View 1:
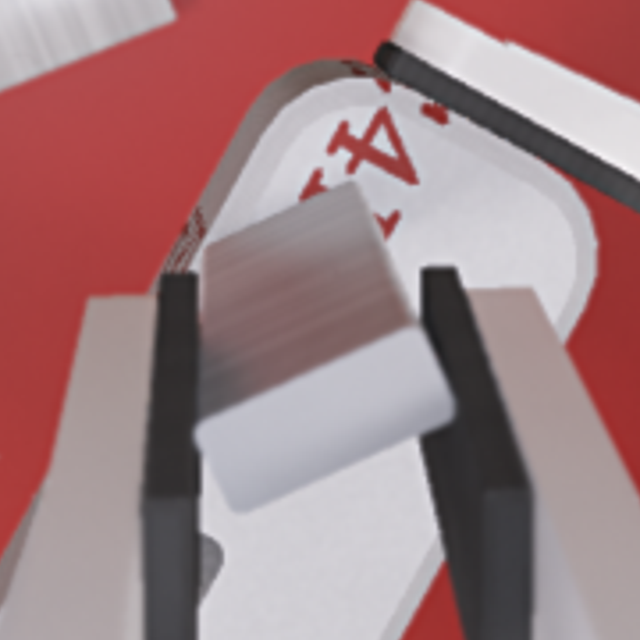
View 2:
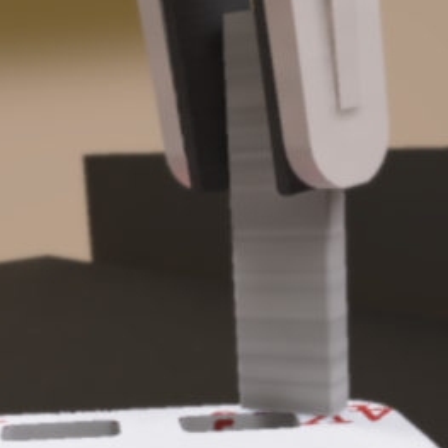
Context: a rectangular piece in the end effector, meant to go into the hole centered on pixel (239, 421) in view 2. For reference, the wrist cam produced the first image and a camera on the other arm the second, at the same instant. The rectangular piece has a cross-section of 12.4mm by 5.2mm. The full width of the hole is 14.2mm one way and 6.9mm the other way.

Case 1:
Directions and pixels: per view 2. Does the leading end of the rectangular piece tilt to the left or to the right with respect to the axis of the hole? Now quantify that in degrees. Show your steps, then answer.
Leading end at [293, 407]
20 mm back along its center line: [288, 243]
If it were straight, that would be at [295, 244]
The difference has a component of 7.1 px to the left
At about 8.66 px/mm, that's 7.1 / 8.66 = 0.8 mm
Its back end leans asin(0.8 / 20) = 2° that way, so its leading end points to the right
=> 2° right

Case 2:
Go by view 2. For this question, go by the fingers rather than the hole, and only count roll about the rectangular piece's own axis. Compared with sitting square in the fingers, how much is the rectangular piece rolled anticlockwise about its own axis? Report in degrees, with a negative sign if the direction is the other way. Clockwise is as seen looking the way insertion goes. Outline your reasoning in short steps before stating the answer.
Across its leading end, its midline runs from [247, 403] to [342, 411]
Square in the fingers, that would run from [259, 398] to [330, 416]
So it's rolled about 24° anticlockwise
=> 24

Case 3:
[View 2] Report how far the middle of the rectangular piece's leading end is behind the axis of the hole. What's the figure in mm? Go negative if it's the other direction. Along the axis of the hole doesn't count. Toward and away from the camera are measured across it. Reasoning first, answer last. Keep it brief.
View 2: leading end at [293, 407], hole at [239, 421]
View 1: leading end at [292, 245], hole at [285, 355]
Let g be the gap along the axis, d the offset away from view 2's camera, and s the offset to the right in view 2
s ≈ 6.5 mm
In view 2 it looks 1.8 mm out along the axis: 0.96 g + 0.29 d - 0.01 s = 1.8
In view 1 it looks -7.2 mm out along the axis: 0.23 g - 0.83 d - 0.5 s = -7.2
Solving: g = 0.5 mm, d = 4.9 mm
=> 4.9

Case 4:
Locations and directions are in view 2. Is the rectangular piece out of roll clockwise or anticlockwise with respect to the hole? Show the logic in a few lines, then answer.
Across its leading end, its midline runs from [247, 403] to [342, 411]
Matched to the hole, that would run from [243, 411] to [344, 403]
So it's rolled about 36° clockwise
=> clockwise

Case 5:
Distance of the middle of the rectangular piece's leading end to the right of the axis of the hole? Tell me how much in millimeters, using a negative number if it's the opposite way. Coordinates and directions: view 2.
6.5

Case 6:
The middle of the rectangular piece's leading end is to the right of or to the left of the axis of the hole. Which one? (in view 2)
right
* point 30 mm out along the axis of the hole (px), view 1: [324, 471]
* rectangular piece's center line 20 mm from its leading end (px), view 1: [304, 306]
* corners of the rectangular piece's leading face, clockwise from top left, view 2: [238, 408], [256, 398], [350, 406], [334, 417]
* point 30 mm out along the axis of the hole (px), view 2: [238, 165]
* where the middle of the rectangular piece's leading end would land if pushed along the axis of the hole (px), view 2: [293, 410]
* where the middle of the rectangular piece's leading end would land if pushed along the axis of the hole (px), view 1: [292, 244]
